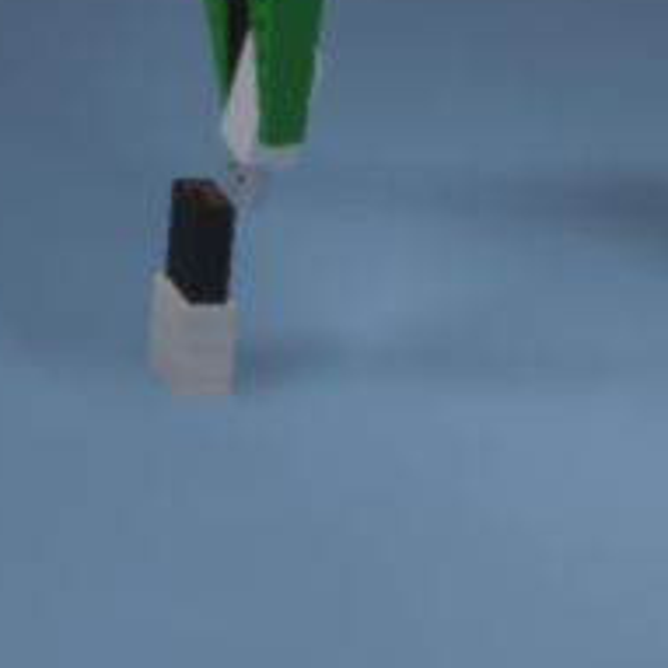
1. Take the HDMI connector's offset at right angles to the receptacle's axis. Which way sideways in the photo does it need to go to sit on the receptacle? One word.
left
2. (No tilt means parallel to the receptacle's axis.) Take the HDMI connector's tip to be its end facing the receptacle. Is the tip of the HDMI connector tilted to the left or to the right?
The tip is tilted to the left.
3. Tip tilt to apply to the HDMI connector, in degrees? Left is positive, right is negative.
-11°
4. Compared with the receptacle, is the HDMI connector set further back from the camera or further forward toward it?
Further forward
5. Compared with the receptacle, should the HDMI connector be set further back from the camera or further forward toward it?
Further back
